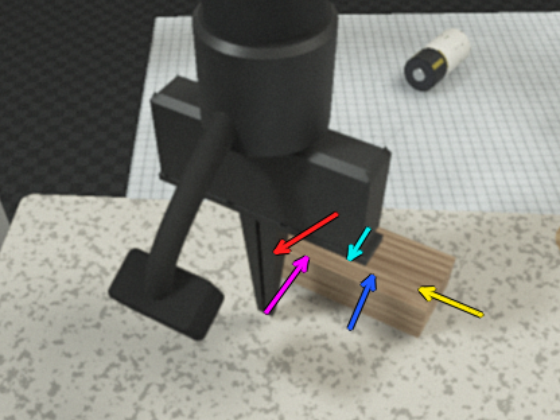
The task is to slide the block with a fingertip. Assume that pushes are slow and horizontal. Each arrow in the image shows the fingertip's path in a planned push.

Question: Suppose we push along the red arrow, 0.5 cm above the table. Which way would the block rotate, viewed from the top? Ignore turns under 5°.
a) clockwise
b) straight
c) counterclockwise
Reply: c
